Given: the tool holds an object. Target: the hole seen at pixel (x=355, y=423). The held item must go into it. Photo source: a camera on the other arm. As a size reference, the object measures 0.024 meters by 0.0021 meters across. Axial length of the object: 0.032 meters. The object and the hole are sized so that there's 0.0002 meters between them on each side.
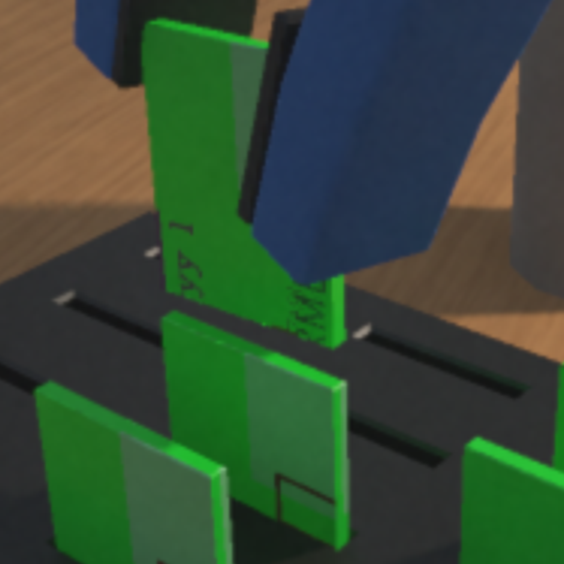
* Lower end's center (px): [250, 315]
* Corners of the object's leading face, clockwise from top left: [162, 290], [174, 282], [344, 341], [333, 350]
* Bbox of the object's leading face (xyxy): [162, 282, 344, 350]
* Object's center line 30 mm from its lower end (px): [236, 57]
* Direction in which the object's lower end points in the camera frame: [0.01, 0.89, 0.45]
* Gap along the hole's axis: 17.9 mm
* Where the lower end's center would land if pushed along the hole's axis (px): [257, 447]
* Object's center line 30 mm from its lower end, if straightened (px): [236, 57]

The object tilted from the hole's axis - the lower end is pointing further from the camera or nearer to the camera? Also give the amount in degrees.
0°

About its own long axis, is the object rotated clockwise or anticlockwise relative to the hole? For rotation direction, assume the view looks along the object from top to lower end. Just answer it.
Anticlockwise

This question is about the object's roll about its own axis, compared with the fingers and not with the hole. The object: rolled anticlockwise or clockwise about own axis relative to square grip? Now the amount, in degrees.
Anticlockwise, 20°

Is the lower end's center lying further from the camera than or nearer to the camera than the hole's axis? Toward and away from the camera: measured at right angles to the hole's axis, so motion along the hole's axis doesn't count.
Nearer
